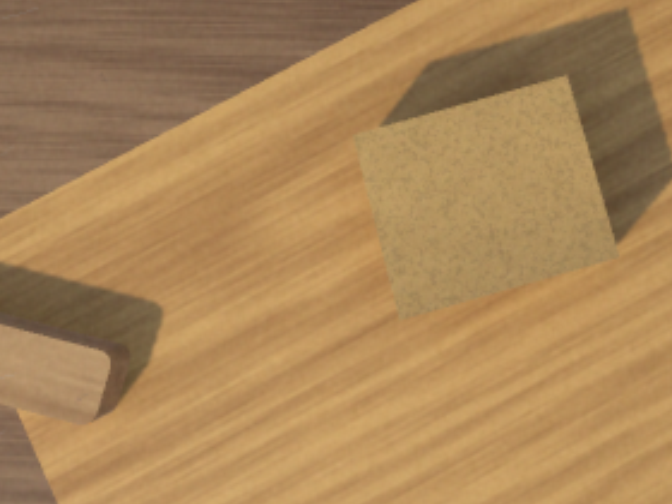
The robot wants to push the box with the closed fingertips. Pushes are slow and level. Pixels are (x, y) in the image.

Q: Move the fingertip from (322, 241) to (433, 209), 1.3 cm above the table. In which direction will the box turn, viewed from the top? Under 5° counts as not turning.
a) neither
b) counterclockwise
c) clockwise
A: a

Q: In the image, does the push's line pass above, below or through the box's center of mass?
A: Through it

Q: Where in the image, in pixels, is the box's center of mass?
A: (486, 196)

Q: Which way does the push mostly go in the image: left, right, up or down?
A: right
